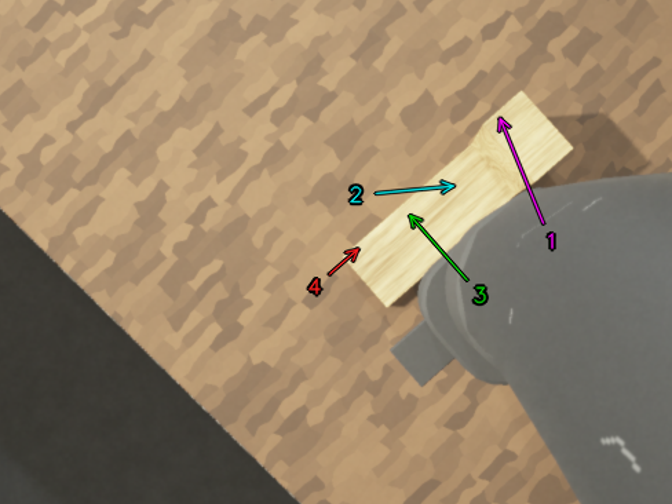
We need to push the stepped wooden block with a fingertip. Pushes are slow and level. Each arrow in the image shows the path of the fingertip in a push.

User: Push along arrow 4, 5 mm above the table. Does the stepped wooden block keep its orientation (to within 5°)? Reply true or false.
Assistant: true
